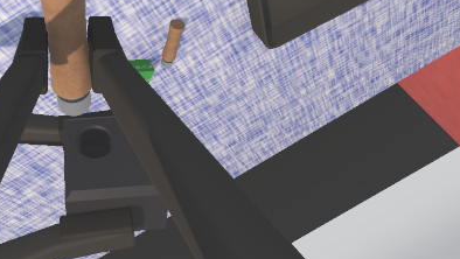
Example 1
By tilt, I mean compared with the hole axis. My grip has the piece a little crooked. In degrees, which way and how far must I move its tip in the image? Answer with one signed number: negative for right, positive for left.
2°
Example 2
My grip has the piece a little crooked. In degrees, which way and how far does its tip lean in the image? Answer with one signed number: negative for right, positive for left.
-2°
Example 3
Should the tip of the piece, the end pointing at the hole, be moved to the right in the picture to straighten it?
No
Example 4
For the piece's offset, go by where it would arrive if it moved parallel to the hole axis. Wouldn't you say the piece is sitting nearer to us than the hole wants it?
No
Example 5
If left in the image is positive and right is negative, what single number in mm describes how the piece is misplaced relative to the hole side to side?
+6 mm
